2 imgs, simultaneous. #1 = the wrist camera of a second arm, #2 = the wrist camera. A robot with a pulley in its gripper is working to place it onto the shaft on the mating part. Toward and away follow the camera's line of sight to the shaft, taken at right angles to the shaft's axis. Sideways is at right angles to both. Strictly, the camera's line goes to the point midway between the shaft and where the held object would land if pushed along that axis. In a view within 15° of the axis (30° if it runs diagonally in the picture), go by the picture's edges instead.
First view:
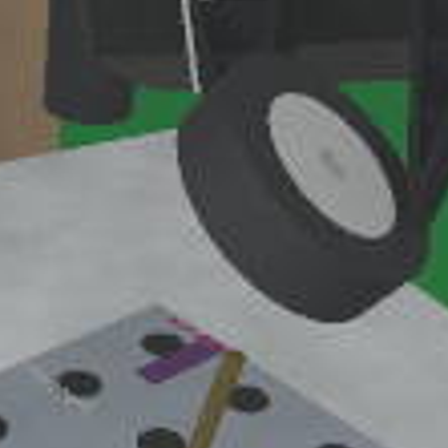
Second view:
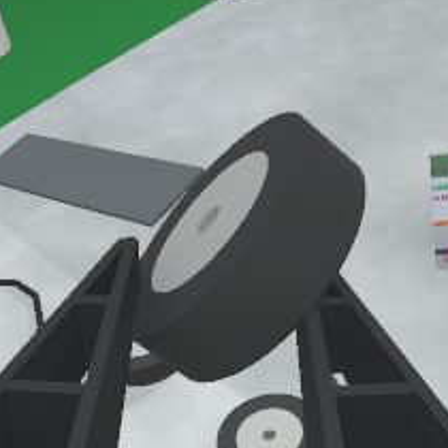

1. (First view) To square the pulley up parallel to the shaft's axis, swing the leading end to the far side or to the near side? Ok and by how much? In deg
10° to the near side
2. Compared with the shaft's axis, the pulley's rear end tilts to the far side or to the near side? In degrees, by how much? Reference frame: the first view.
10° to the near side
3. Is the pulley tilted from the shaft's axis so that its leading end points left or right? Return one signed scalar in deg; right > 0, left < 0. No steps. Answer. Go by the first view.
-25
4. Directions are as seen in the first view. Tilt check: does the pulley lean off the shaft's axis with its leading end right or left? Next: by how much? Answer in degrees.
25° left
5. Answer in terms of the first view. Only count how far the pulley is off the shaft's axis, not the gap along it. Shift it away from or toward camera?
Toward
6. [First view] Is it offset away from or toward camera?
Away
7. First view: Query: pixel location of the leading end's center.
(276, 211)
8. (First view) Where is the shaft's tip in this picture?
(235, 354)
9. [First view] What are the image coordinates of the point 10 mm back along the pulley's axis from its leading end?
(320, 175)
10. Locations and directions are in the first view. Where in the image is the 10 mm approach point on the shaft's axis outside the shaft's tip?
(255, 306)
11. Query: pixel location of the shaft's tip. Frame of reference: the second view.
(310, 356)
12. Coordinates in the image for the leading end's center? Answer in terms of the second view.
(269, 269)
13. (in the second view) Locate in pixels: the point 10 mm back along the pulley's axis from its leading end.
(222, 232)
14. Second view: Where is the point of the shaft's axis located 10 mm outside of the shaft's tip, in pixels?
(291, 325)
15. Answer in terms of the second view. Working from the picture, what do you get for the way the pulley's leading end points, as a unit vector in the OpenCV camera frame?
[0.74, 0.63, 0.23]
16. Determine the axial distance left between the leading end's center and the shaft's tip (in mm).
27
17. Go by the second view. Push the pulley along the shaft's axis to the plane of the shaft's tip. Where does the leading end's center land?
(323, 360)
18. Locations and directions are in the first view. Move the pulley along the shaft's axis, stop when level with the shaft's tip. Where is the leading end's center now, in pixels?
(224, 345)
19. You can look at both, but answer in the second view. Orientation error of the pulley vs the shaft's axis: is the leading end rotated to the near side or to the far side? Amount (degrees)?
19° to the near side
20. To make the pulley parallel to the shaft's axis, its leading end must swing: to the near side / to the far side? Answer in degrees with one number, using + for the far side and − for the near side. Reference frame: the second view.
19
